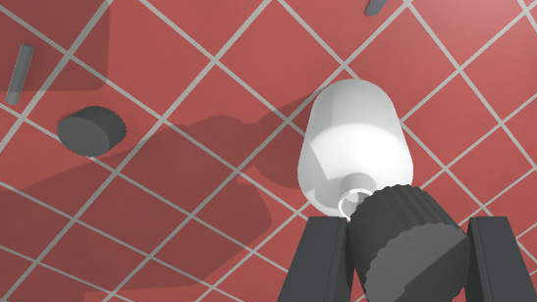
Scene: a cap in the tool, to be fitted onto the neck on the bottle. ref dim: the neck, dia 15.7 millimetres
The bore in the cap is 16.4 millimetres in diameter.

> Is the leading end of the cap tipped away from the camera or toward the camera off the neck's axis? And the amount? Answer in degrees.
5° away
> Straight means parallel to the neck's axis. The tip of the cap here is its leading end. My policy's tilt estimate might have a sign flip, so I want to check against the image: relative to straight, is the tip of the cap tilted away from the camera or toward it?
The tip is tilted away from the camera.
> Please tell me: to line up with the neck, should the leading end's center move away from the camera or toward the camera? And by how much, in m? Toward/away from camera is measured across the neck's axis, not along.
0.0278 m away
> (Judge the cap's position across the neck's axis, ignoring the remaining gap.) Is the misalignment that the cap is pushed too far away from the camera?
No
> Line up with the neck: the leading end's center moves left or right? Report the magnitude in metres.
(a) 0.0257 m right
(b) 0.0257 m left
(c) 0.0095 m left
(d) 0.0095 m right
c
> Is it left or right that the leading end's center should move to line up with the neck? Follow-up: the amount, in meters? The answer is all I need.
0.0095 m left
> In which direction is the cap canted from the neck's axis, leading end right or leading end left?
Left
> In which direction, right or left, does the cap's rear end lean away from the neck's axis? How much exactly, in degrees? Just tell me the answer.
12° right
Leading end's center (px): (394, 228)
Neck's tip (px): (358, 206)
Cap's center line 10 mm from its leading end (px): (410, 254)
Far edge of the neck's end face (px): (360, 222)
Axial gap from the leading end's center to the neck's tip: 0.0496 m
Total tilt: 13°
